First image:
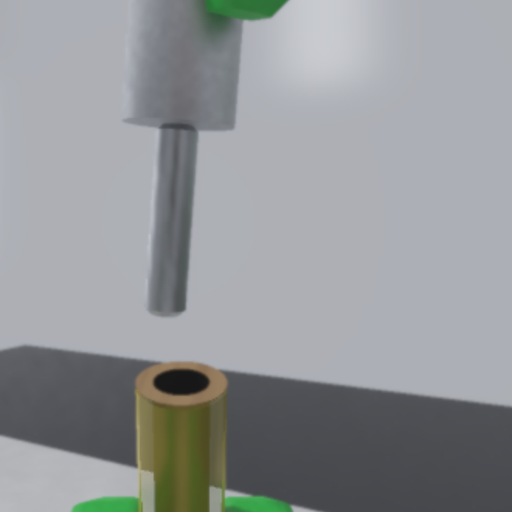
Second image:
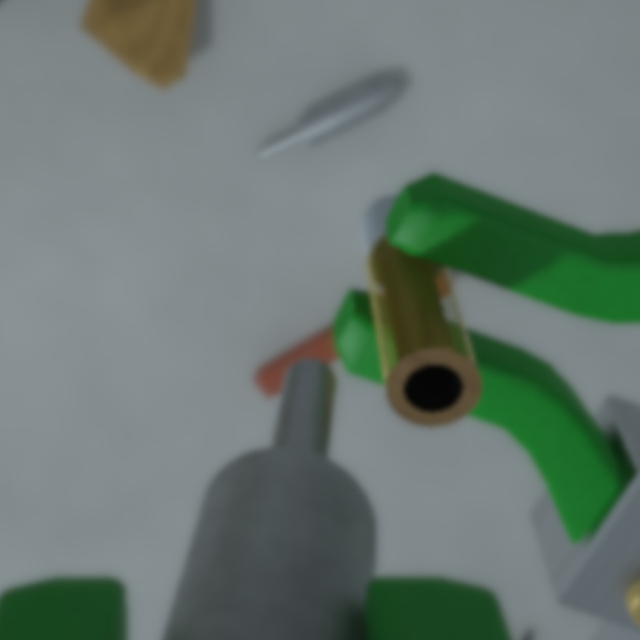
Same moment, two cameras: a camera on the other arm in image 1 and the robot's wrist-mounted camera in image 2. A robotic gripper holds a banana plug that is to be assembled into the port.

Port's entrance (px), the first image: (181, 382)
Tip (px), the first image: (164, 314)
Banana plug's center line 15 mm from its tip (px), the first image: (175, 156)
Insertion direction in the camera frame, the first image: [0.01, 0.98, 0.22]
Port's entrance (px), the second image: (433, 388)
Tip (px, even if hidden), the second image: (311, 378)
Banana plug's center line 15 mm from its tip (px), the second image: (292, 495)
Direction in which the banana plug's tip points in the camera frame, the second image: [0.15, -0.25, 0.96]
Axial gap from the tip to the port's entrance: 2.0 mm
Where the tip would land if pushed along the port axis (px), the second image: (310, 362)
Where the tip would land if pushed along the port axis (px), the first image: (165, 333)
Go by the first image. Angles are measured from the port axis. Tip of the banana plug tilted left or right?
Left
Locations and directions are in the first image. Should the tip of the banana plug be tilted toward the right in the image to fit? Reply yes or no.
yes
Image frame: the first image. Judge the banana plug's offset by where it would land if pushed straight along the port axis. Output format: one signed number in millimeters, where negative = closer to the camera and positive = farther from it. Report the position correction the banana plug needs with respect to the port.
-9.7
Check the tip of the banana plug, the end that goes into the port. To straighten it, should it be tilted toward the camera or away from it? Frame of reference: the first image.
Away from it
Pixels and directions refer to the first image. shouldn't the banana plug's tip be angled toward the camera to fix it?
no
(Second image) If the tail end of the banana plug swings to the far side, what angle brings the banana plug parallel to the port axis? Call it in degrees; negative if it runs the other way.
9
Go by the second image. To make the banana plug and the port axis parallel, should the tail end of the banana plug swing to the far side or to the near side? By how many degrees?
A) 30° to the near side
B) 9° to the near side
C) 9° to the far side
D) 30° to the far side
C
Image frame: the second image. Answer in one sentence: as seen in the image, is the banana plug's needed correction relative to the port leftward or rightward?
Its needed correction is rightward.
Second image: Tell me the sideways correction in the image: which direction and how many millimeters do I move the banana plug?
Right, 9.1 mm
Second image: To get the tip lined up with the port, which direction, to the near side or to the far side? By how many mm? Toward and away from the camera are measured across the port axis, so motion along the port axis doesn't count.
Far side, 3.8 mm
